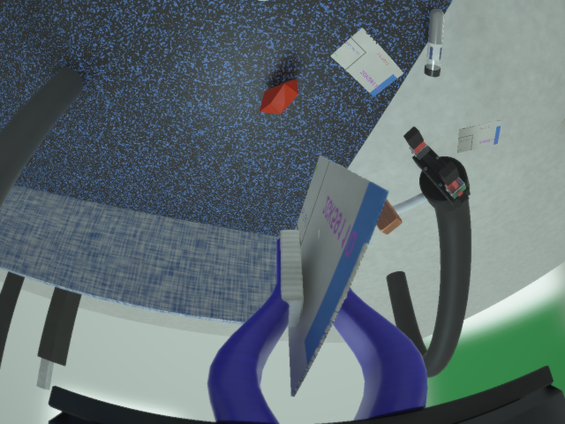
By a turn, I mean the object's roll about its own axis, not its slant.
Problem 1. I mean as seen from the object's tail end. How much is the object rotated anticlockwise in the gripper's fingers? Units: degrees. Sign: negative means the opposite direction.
-17
